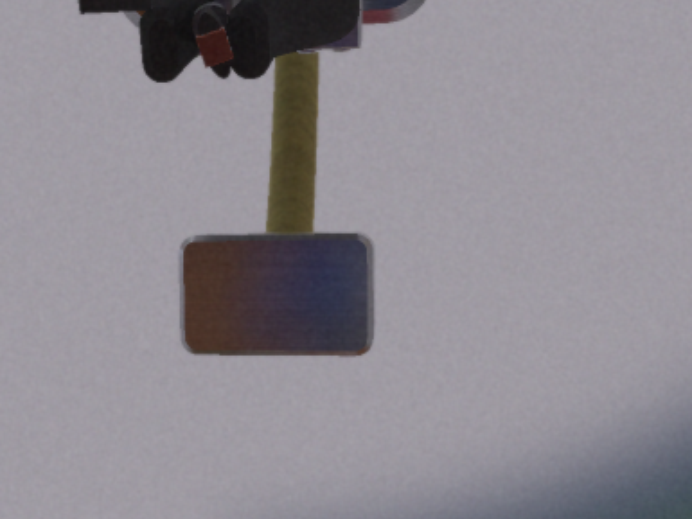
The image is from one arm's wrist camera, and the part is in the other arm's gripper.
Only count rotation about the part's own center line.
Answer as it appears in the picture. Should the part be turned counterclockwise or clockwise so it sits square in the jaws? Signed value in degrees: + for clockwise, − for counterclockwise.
16
